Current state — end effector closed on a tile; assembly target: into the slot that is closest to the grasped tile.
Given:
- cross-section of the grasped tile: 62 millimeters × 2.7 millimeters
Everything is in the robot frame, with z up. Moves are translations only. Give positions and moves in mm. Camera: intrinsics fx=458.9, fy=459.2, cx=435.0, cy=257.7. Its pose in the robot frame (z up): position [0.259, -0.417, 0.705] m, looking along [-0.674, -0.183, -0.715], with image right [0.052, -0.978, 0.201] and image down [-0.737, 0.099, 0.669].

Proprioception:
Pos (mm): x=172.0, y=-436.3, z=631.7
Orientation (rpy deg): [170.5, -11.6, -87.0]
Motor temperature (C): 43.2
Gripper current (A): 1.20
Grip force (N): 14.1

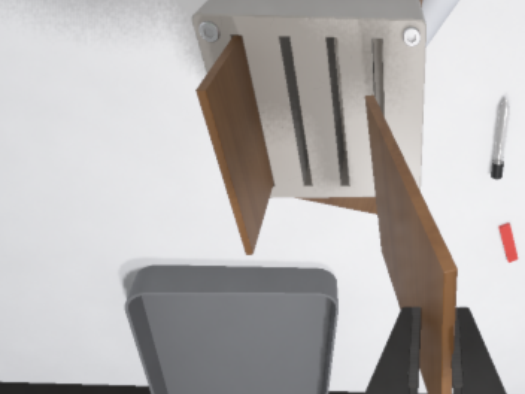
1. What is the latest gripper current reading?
1.20 A
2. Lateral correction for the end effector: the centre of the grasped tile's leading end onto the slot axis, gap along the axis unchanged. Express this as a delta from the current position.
x=1.4, y=-1.0, z=0.1
